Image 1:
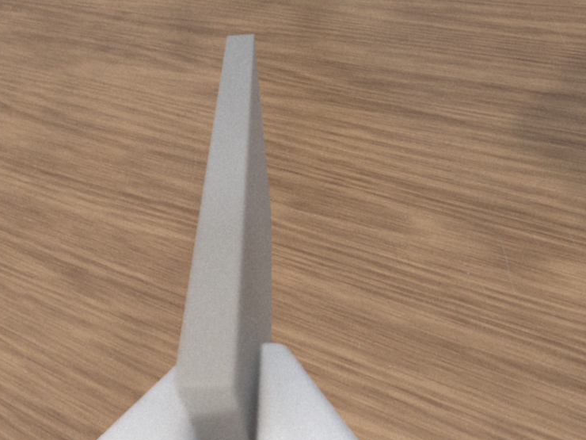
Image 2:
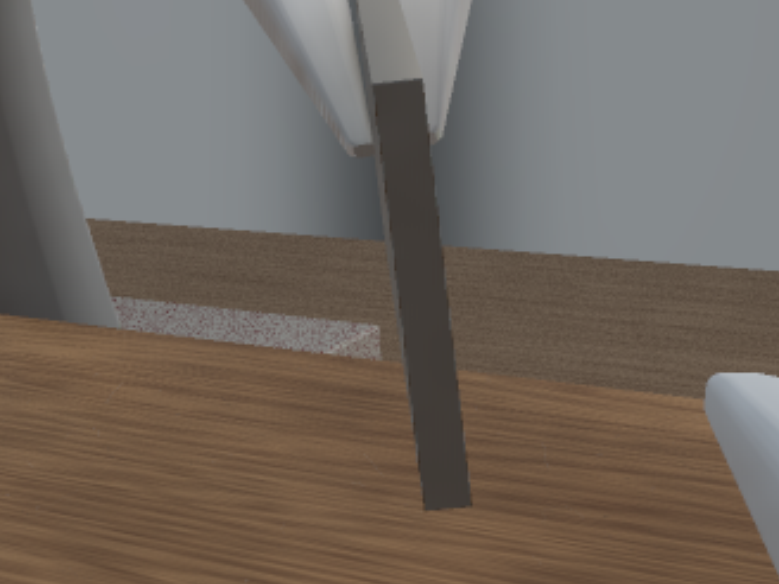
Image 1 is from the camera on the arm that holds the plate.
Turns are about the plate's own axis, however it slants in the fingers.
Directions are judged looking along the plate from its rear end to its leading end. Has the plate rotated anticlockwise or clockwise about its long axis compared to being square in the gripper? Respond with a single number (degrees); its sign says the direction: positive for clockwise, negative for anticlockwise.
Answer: -4.1
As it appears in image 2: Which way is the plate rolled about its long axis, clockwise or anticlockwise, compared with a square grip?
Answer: Clockwise
